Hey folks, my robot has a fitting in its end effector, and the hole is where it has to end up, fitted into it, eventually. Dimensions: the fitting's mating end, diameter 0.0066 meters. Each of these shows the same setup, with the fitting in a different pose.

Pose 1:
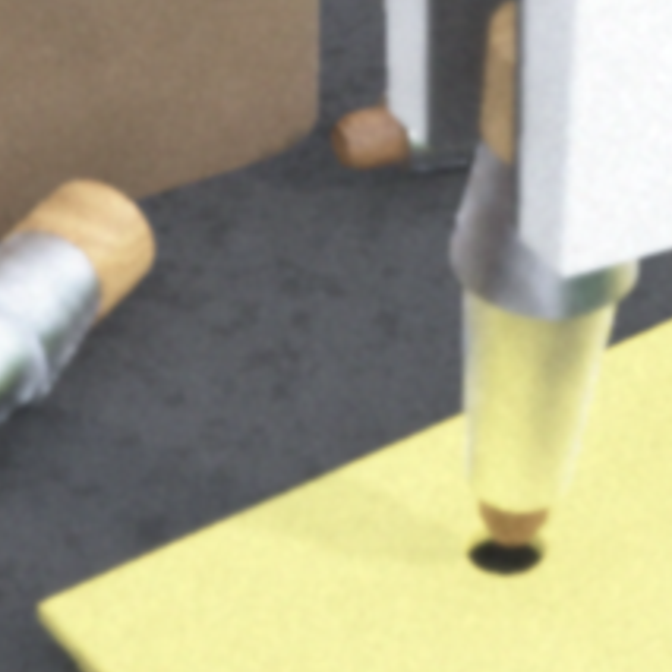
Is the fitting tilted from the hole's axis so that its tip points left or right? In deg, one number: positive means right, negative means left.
-2
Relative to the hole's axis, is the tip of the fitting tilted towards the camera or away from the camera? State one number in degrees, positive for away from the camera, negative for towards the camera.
4
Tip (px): [512, 526]

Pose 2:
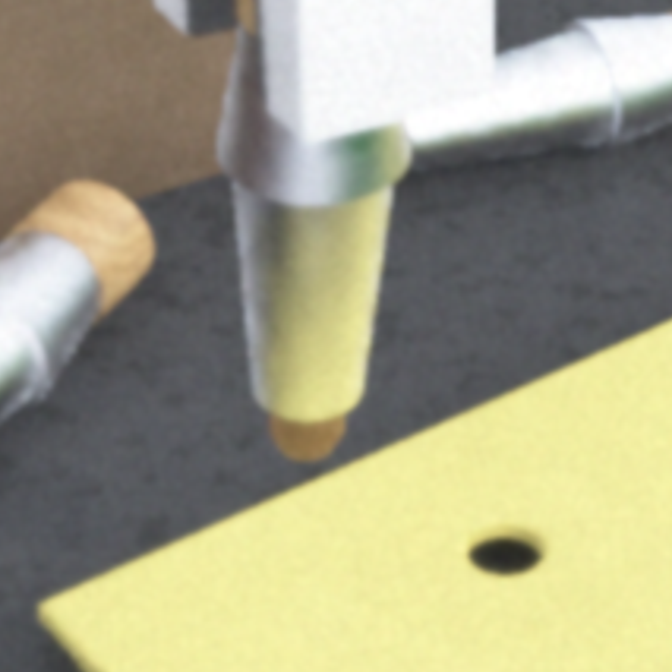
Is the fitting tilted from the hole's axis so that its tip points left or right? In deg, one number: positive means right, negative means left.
-1
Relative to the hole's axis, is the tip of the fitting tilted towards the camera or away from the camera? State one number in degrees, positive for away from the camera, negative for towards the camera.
1
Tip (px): [306, 443]

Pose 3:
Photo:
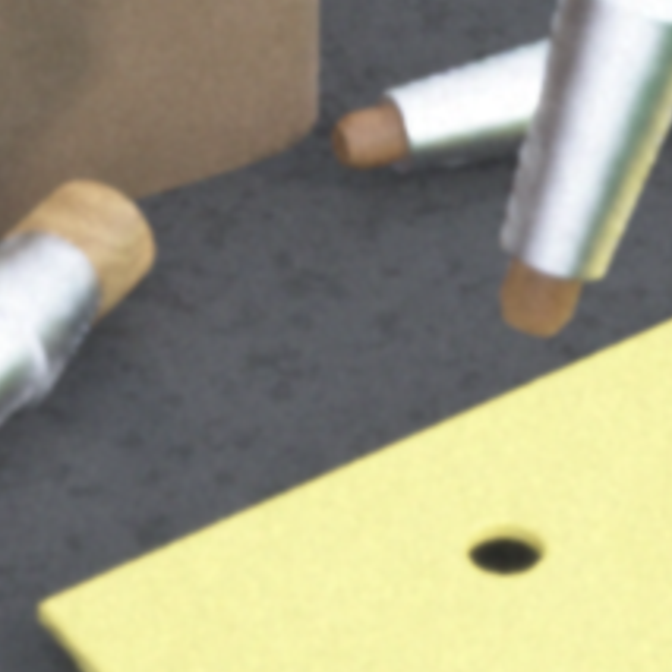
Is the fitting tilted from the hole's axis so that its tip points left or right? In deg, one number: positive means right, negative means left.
-14
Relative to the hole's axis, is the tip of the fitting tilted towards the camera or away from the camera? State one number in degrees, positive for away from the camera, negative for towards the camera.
-18
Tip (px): [528, 324]

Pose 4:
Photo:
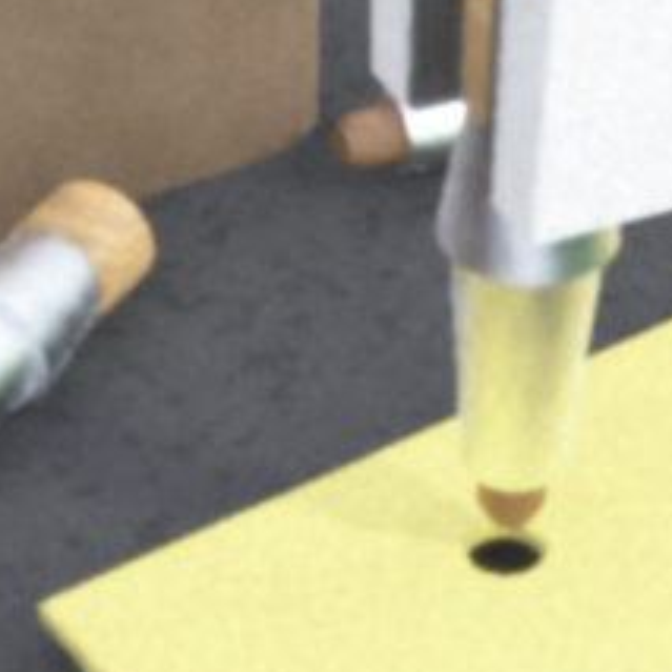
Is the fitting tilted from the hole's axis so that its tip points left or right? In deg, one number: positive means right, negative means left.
0
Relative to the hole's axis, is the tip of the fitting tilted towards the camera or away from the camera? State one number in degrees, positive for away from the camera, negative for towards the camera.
0
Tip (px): [510, 512]

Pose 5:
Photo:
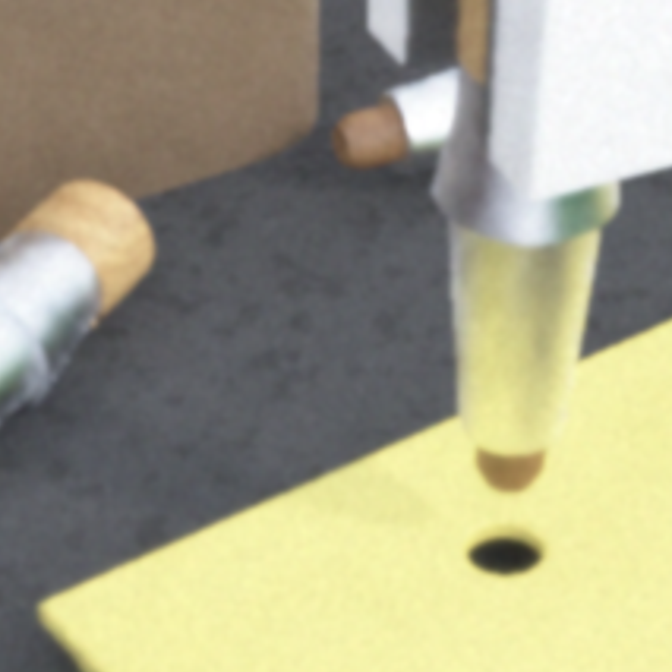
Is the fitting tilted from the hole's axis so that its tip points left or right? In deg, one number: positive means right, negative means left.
0
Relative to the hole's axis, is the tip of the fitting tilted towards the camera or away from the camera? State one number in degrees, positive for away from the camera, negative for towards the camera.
0
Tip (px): [508, 478]

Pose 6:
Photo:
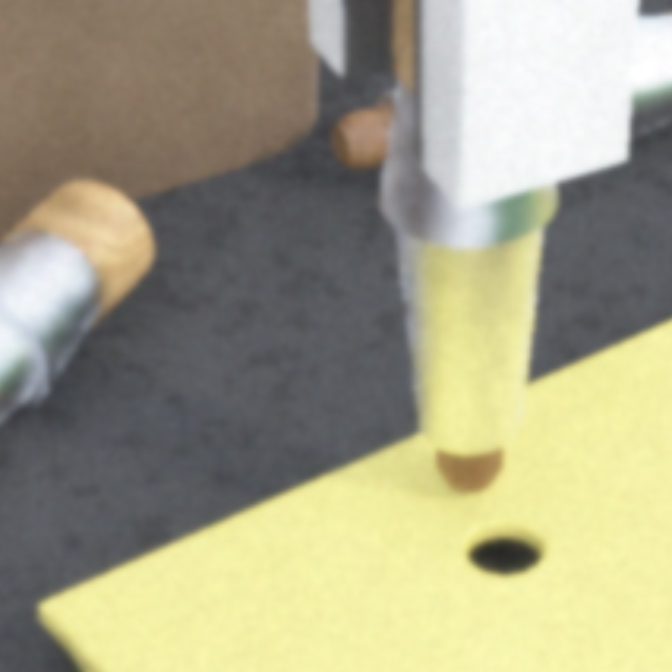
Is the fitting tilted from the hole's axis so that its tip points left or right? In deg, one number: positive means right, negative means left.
3
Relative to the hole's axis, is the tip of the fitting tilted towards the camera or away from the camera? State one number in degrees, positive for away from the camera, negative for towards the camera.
-1
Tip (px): [470, 478]

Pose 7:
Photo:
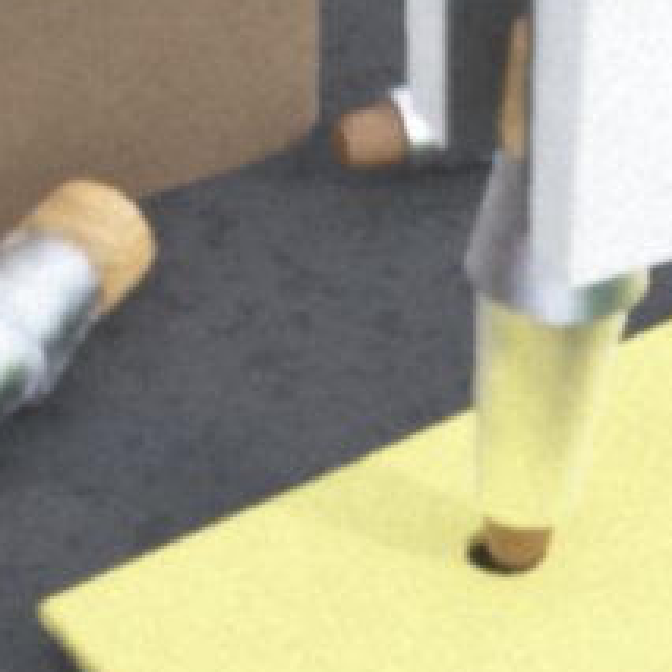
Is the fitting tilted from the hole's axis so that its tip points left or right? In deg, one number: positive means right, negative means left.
-4
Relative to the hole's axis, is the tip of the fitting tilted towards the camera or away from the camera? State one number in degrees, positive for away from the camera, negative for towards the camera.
-1
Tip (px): [515, 549]

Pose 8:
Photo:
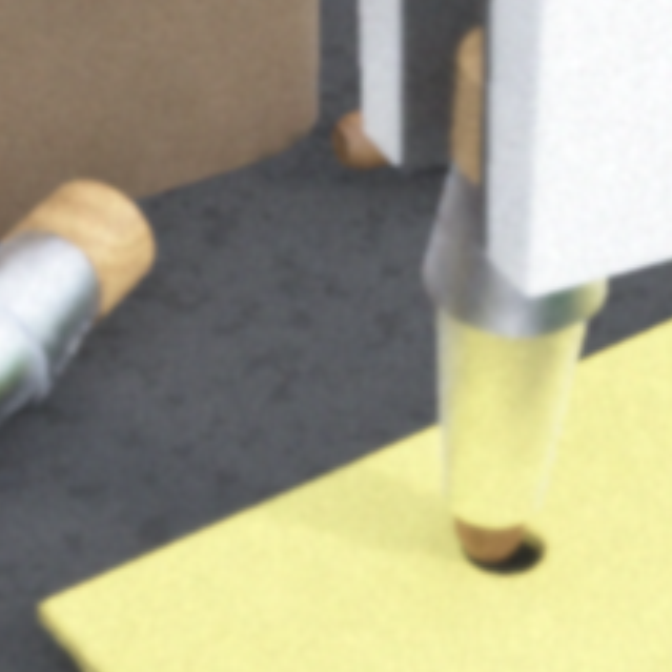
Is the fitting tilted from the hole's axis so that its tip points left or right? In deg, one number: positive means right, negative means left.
-2
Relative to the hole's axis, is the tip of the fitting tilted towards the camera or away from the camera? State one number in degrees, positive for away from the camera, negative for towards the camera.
3
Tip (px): [487, 542]
